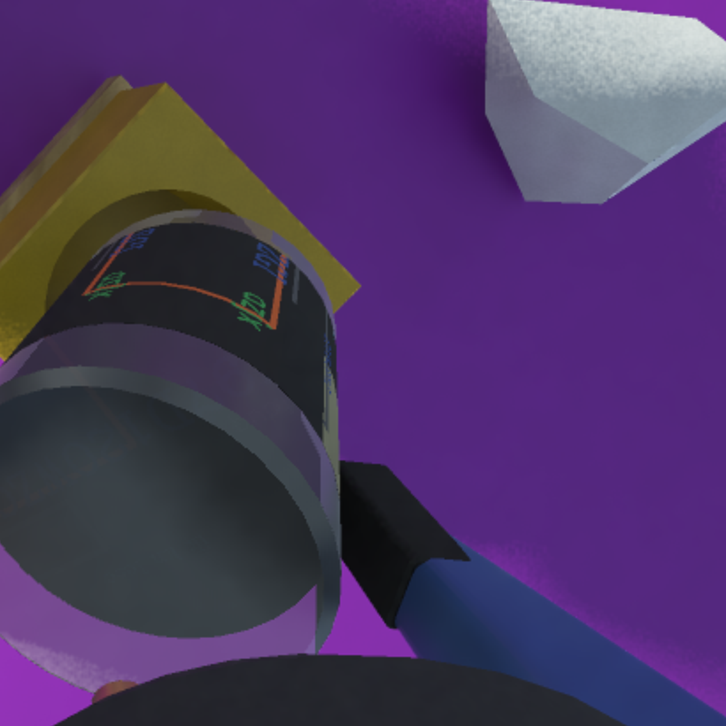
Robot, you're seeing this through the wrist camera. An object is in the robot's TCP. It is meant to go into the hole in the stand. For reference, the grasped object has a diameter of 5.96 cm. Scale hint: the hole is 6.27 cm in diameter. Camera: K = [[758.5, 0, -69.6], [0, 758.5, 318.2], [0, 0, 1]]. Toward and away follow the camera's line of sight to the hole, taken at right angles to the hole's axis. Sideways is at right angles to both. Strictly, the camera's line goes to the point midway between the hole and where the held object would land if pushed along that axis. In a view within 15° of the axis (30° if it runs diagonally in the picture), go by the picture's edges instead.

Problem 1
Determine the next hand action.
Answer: Tilt the object's tail end 23° up in the image and 21° away from the camera, pivoting on its leading end. Then slide it straight in.

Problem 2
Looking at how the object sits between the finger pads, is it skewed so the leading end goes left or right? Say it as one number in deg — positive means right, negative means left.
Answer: 22
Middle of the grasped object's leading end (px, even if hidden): (195, 328)
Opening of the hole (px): (158, 305)
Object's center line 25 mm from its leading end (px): (178, 373)
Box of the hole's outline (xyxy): [45, 189, 270, 414]
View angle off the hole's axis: 24°
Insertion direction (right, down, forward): [-0.07, -0.23, 0.97]
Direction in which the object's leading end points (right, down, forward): [0.43, -0.37, 0.82]
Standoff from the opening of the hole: 24.3 mm
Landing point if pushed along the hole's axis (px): (158, 306)
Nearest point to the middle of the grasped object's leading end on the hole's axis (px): (195, 327)
